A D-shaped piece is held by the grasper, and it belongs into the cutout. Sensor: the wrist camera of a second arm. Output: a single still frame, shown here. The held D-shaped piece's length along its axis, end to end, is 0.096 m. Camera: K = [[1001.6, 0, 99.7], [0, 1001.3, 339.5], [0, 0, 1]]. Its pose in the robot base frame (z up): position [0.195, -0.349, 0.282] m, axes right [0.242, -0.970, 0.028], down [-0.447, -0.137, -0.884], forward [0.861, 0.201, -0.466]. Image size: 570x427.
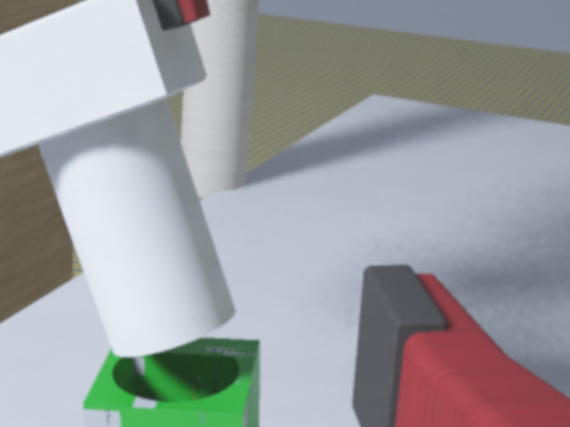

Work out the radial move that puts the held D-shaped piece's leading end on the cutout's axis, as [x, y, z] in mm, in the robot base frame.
[0.0, 0.0, 0.0]
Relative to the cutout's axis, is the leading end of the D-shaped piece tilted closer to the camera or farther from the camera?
Closer
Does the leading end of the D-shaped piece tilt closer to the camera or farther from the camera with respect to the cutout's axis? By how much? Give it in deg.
Closer, 12 deg
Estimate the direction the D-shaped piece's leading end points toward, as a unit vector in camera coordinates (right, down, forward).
[0.33, 0.92, 0.22]
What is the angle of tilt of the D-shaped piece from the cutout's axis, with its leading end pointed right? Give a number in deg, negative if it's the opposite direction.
16
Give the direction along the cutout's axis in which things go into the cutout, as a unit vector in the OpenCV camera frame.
[0.07, 0.89, 0.44]
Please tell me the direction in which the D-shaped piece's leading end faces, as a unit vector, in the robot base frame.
[-0.14, -0.40, -0.90]
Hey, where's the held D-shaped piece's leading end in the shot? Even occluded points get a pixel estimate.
x=173, y=330
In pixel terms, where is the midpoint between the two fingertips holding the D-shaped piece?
x=81, y=63
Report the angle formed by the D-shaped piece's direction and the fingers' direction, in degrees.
0 deg
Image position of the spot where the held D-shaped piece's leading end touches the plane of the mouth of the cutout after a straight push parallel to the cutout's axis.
x=175, y=370
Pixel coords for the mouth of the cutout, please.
x=175, y=370
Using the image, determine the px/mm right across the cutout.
3.2
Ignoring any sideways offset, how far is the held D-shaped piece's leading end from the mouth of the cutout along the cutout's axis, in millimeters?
13.9 mm
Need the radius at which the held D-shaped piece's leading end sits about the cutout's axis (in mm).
0.0 mm
